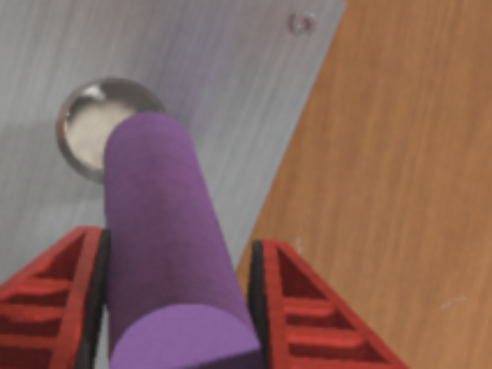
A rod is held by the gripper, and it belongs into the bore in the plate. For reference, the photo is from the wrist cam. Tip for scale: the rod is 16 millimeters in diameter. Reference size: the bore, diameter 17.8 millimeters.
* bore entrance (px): (113,133)
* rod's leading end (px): (148,156)
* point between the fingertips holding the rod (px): (179,262)
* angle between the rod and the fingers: 13°
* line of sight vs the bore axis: 22°
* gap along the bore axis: 3.2 mm

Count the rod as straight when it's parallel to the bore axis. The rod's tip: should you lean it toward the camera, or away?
toward

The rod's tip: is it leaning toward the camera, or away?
away

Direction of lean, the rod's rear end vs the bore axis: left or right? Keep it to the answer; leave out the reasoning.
right

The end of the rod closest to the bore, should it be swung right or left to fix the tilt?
It should be swung right.

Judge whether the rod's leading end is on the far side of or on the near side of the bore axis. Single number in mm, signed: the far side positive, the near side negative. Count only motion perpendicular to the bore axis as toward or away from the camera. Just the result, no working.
1.5

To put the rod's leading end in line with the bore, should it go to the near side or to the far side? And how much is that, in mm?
near side, 1.5 mm
